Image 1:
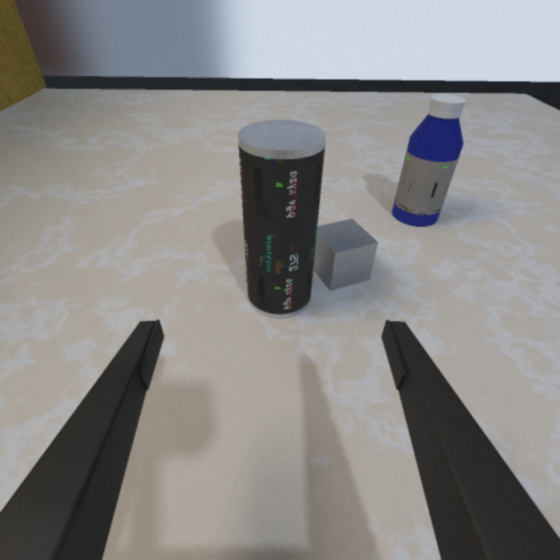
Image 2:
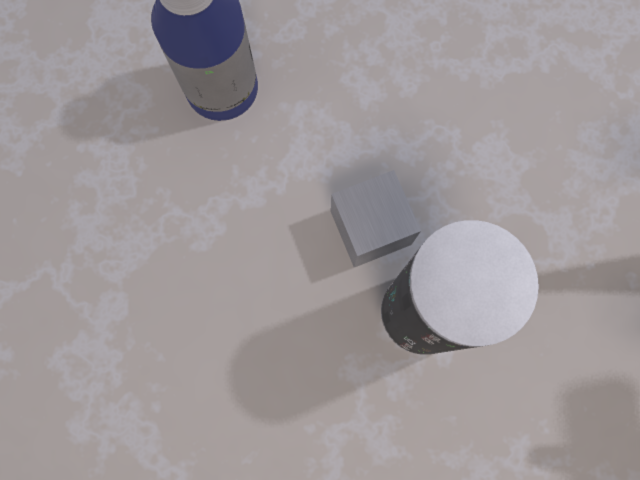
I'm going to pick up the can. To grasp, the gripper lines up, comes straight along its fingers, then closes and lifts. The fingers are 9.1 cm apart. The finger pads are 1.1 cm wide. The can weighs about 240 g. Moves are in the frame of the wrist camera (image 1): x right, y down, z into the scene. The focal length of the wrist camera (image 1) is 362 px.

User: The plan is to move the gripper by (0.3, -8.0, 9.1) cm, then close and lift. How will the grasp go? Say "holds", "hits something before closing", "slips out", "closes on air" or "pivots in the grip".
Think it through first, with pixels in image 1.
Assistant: Open fingertips: (212, 189) and (349, 190)
Their height above the table: 9.8 cm
Way in: clear.
The fingers overlap it by 2.5 cm from their tips.
Width at the pads: 5.2 cm
Once gripped, the pads press on it head-on.
Weight: about 240 g
Center of mass: (280, 228)
The pads can hold that.
Answer: holds

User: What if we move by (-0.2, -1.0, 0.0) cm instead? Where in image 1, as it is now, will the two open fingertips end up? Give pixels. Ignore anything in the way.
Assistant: (158, 303) and (379, 304)

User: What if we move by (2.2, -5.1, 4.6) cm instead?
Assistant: (230, 221) and (398, 222)

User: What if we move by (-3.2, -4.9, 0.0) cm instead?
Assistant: (83, 207) and (304, 209)

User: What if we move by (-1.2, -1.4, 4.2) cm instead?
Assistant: (165, 289) and (337, 290)
